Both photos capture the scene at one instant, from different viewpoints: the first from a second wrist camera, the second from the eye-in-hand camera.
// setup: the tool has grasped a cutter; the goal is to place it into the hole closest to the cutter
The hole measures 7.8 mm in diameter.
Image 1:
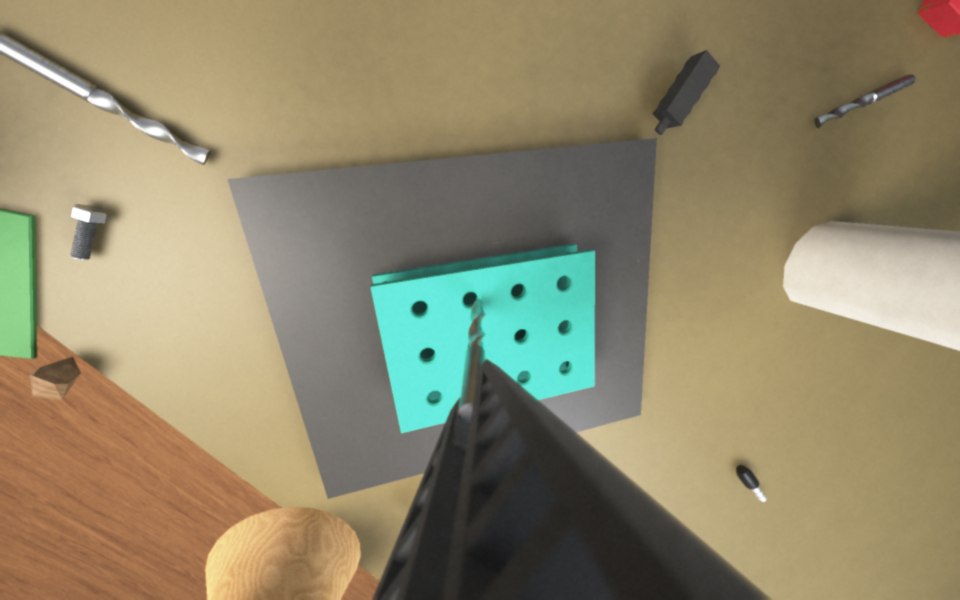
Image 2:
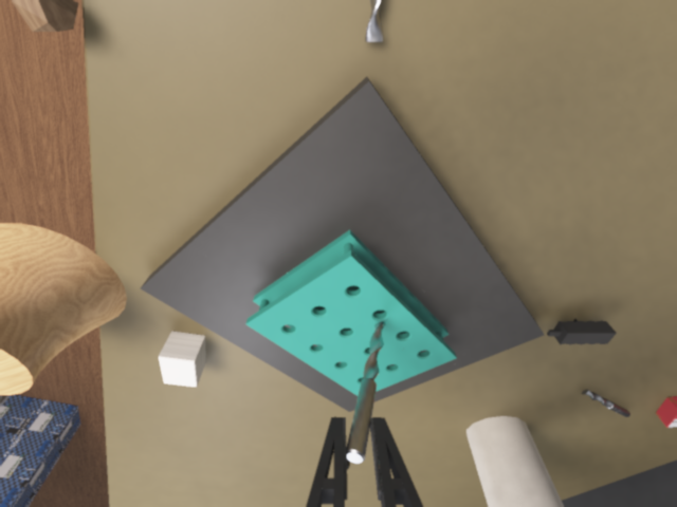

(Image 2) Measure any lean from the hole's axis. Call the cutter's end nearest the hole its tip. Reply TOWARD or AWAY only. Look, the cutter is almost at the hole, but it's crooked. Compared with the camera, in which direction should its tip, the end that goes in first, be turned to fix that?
TOWARD
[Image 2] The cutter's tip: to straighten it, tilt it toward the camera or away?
Toward, by 11.9°.
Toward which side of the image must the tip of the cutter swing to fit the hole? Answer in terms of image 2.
Left
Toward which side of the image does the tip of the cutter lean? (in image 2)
Right
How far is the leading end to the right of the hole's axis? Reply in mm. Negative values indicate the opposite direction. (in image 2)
-0.5
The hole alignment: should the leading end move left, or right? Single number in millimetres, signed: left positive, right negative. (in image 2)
-0.5
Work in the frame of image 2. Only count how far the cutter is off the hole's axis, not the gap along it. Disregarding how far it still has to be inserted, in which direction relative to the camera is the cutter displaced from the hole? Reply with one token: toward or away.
away
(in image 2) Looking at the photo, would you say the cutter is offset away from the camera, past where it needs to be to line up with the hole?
Yes
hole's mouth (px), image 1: (471, 300)
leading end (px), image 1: (479, 305)
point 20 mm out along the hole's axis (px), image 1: (481, 314)
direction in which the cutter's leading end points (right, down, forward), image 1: [0.03, -0.41, 0.91]
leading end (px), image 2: (380, 324)
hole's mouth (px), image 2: (380, 315)
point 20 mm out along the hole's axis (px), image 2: (384, 345)
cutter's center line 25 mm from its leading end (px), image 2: (374, 357)
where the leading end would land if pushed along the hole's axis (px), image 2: (379, 319)
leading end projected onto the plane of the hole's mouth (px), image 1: (477, 303)
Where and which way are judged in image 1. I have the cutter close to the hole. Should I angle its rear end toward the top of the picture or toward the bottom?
Top
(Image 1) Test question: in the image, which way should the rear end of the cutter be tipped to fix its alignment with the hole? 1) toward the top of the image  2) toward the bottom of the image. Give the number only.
1
